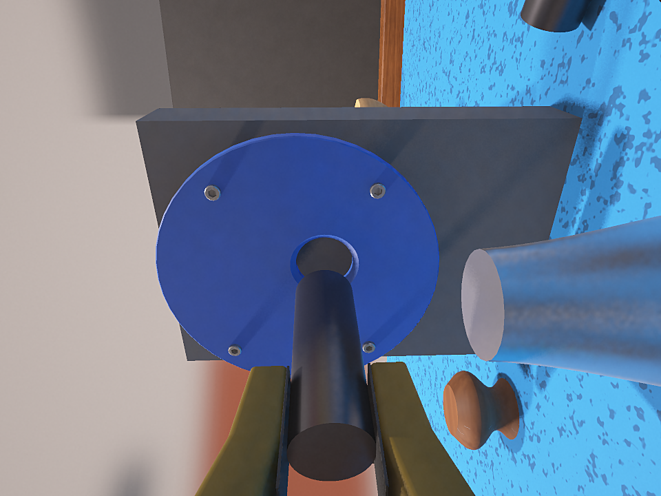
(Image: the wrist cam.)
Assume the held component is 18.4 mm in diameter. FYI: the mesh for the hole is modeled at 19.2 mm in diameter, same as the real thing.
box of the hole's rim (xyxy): [295, 240, 353, 289]
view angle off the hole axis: 30.9 deg
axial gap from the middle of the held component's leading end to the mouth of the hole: 8.9 mm
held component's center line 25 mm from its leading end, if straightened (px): (325, 347)
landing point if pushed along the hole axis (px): (323, 279)
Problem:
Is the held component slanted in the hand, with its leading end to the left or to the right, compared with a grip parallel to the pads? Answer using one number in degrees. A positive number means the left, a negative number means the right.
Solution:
1.0
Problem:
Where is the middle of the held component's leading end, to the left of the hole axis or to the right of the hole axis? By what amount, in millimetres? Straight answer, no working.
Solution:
0.5 mm left
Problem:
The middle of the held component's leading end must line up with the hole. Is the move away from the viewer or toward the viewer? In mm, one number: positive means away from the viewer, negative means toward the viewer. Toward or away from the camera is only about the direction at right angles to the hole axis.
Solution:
-5.4
